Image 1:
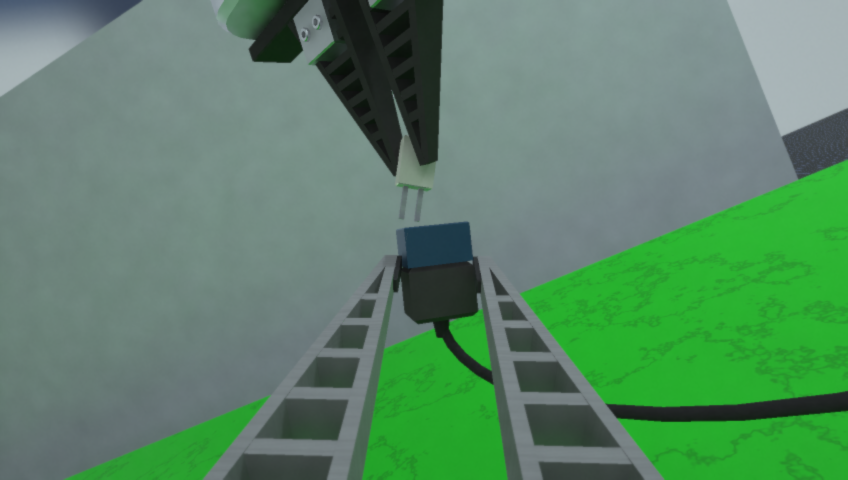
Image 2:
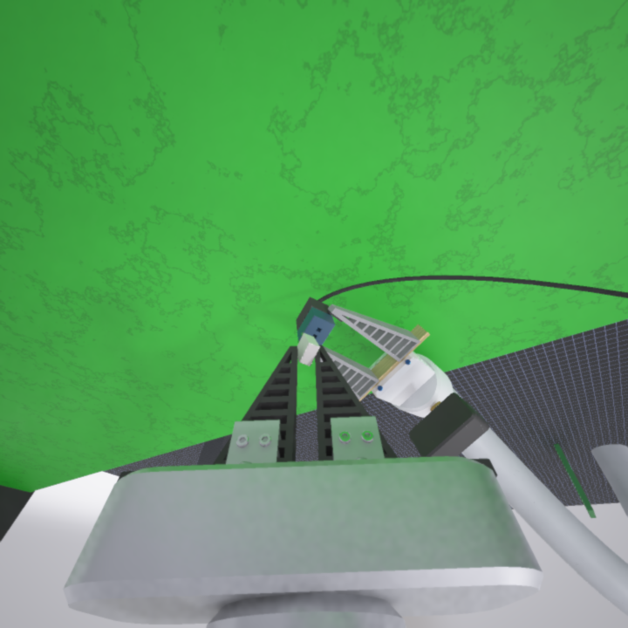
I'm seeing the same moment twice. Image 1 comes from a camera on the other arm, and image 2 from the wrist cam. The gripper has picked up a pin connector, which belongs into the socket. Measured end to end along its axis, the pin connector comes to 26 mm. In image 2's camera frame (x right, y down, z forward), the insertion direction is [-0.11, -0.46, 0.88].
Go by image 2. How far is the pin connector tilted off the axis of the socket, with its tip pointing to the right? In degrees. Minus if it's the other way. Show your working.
Tip at (300,337)
20 mm back along its center line: (307,350)
If it were straight, that would be at (303,358)
The difference has a component of 5.2 px to the right
At about 1.93 px/mm, that's 5.2 / 1.93 = 2.7 mm
Its back end leans asin(2.7 / 20) = 8° that way, so its tip points to the left
Answer: -8
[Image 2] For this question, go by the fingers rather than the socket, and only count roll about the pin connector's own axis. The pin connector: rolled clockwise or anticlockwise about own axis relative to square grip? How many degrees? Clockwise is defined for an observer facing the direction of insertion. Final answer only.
28 degrees clockwise
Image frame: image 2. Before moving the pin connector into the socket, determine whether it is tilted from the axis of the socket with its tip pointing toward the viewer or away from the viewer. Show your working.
If it were straight, the pin connector would be seen about 33° from end-on
It's seen about 22° from end-on
Its back end leans 33 - 22 = 11° toward the viewer, so its tip points away from the viewer
Answer: away
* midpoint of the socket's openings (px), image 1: (431,225)
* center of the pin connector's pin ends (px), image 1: (409,220)
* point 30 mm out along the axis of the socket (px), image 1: (420,126)
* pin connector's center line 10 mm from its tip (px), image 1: (413,189)
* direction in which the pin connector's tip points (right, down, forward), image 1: [-0.13, 0.99, -0.05]
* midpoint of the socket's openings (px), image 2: (316,333)
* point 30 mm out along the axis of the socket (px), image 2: (323,365)
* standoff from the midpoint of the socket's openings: 2.5 mm
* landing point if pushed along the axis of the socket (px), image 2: (300,335)
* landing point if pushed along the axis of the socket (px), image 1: (409,227)
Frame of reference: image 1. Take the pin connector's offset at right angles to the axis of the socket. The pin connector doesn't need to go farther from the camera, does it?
No, it doesn't.
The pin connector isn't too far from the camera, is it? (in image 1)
Yes, it is.
